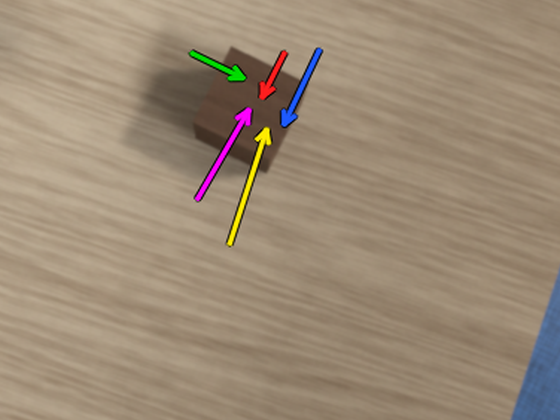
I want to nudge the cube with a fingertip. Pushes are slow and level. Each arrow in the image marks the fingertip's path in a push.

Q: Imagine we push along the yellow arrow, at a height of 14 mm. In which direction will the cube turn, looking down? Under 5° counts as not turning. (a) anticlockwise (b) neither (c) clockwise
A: a
